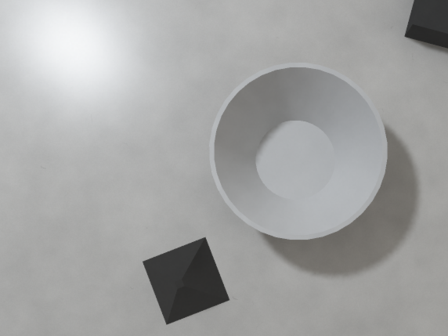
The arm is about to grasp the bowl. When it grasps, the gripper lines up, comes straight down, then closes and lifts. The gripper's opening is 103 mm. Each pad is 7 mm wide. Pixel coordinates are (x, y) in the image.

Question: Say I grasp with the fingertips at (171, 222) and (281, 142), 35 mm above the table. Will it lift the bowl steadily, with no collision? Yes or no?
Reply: No
